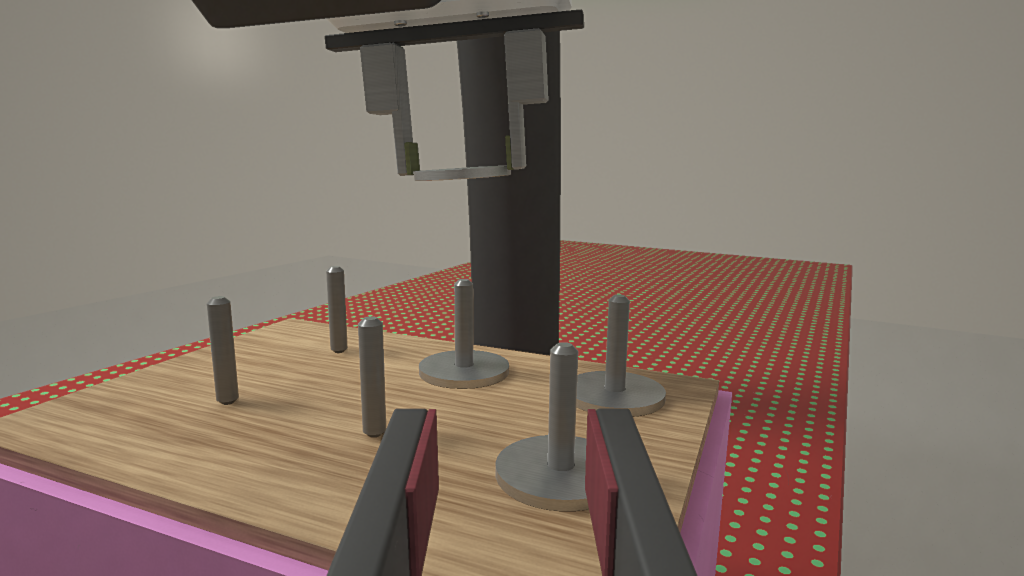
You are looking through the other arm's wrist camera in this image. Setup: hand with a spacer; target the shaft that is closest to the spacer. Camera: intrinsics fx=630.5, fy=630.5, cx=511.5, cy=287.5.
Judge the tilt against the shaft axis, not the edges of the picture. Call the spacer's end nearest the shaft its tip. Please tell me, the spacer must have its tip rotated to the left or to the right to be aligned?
To the left.
